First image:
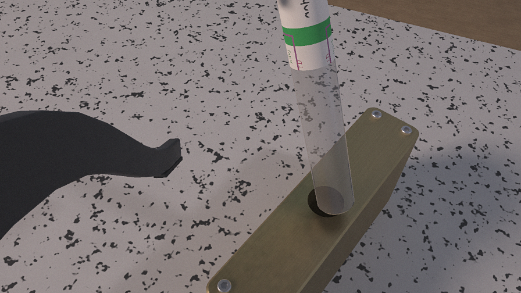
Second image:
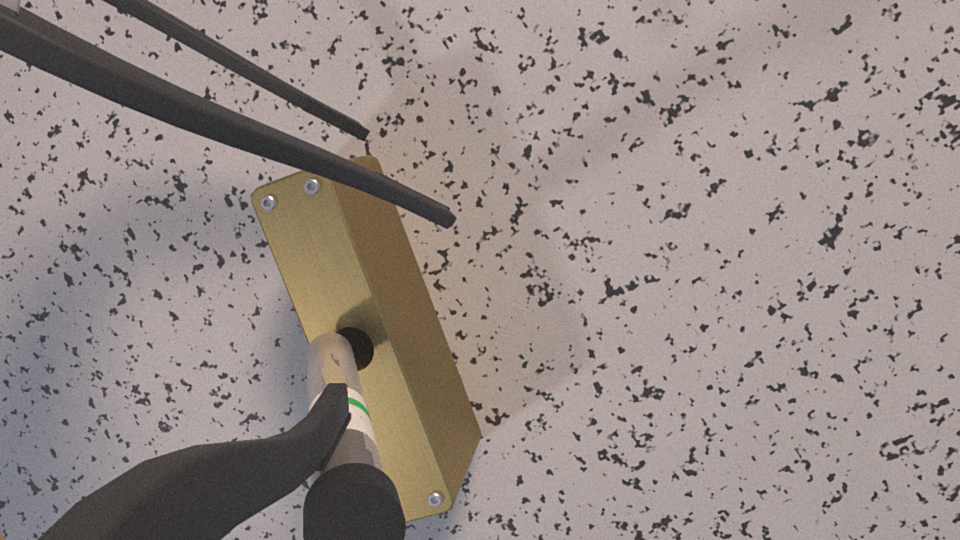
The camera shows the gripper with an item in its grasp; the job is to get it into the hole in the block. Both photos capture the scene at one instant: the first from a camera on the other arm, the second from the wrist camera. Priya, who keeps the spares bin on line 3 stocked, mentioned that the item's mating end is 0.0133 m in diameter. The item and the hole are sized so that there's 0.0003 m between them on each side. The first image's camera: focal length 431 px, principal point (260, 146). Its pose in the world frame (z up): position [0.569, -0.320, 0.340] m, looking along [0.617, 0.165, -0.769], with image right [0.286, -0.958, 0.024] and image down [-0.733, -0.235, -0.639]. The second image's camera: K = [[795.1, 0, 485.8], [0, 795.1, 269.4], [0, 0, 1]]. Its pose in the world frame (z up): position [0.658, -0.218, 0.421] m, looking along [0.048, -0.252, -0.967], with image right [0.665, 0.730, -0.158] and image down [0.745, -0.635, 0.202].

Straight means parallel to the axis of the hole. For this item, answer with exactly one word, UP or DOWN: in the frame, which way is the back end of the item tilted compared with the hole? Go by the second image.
UP

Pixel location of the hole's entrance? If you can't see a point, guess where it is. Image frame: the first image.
(325, 201)

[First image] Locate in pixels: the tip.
(336, 203)

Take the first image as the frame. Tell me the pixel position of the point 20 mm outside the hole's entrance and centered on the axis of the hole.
(334, 169)

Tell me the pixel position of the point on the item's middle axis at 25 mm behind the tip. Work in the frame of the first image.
(326, 146)

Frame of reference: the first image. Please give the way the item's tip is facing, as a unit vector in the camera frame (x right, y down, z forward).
[0.22, 0.82, 0.53]

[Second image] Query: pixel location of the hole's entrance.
(351, 349)

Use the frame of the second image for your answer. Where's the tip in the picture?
(329, 354)

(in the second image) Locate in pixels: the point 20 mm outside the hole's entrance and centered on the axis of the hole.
(328, 371)

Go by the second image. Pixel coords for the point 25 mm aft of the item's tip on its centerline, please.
(332, 377)

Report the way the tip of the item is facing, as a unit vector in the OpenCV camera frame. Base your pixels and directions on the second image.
[-0.23, -0.15, 0.96]

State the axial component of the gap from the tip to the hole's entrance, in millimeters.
5.4

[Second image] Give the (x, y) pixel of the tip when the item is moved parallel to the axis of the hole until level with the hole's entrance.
(335, 348)

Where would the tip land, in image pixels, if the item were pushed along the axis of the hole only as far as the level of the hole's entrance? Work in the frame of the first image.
(333, 211)

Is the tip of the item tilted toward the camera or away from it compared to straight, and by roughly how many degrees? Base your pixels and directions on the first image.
Toward the camera, 12.3°

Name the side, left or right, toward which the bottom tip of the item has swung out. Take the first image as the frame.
right

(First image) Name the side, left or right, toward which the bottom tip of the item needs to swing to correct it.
left
